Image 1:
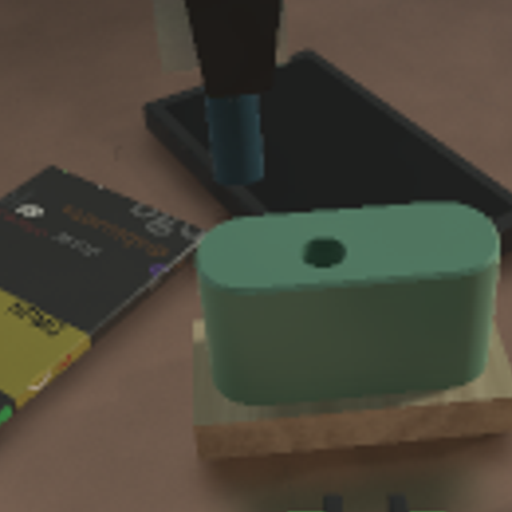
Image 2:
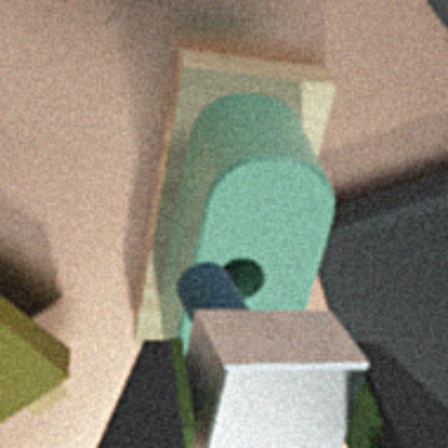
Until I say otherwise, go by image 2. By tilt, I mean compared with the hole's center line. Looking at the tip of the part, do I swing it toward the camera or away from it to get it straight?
Away
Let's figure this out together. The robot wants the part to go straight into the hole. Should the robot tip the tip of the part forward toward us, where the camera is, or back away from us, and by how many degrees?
Back away from us, 3 degrees.
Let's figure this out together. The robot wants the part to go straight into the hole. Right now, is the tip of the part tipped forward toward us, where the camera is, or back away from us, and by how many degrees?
Forward toward us, 3 degrees.
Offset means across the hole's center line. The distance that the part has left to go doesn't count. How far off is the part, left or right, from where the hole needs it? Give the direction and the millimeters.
7 mm left
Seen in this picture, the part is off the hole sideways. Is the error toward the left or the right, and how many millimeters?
Toward the left, 7 mm
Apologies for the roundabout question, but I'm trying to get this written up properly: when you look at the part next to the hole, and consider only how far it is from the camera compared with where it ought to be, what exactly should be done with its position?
Move it farther from the camera
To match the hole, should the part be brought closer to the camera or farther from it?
Farther
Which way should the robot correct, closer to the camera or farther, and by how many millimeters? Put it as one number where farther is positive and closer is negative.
+19 mm
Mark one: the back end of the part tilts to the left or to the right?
right
